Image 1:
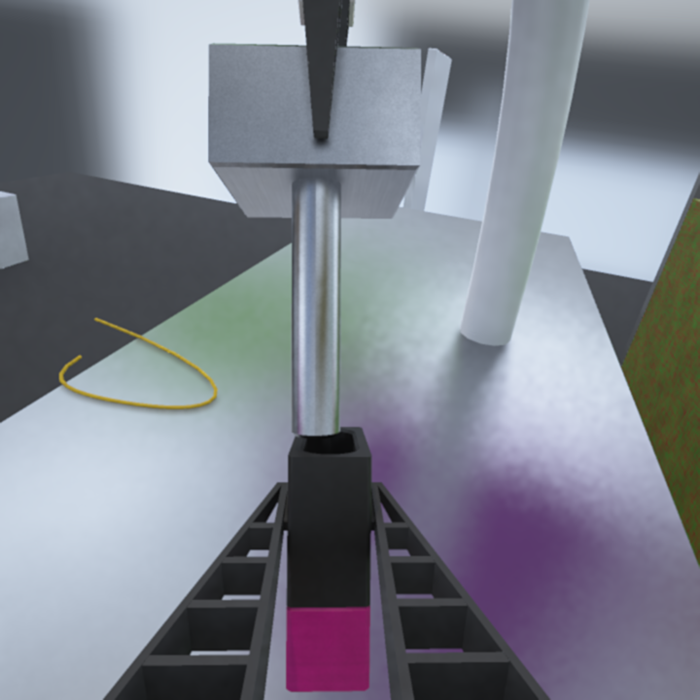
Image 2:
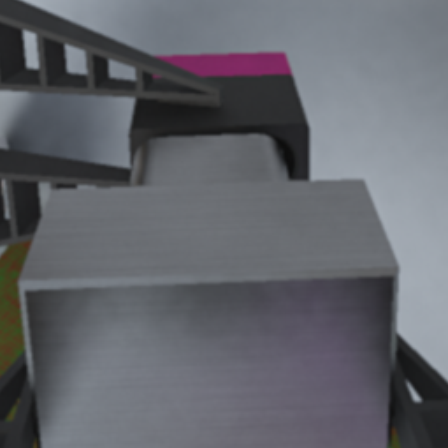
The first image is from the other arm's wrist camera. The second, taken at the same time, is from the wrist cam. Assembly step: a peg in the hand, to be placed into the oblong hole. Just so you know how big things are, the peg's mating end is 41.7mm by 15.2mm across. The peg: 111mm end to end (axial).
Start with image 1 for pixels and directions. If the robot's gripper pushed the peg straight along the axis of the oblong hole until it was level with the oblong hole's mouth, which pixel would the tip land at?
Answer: (316, 441)

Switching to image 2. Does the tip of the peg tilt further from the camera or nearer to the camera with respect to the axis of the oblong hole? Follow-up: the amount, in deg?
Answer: 0 deg

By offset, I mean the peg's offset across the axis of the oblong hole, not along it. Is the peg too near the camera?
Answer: Yes

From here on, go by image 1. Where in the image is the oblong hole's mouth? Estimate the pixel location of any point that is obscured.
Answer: (330, 439)

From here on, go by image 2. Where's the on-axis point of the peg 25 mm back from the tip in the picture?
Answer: (210, 199)

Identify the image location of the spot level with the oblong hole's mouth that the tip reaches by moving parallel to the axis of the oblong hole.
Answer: (208, 152)

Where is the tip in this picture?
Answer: (209, 159)

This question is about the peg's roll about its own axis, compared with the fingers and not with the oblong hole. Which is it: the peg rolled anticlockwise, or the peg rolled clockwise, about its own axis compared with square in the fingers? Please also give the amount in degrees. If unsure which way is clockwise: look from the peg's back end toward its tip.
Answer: 0 deg

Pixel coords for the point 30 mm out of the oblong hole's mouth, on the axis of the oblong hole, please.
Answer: (223, 215)

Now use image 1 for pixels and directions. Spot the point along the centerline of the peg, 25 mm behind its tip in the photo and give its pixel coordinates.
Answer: (317, 352)

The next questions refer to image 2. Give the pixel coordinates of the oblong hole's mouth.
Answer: (220, 166)

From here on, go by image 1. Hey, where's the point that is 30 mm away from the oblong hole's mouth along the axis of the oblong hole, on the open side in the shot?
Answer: (331, 352)

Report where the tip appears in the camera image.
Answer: (316, 426)
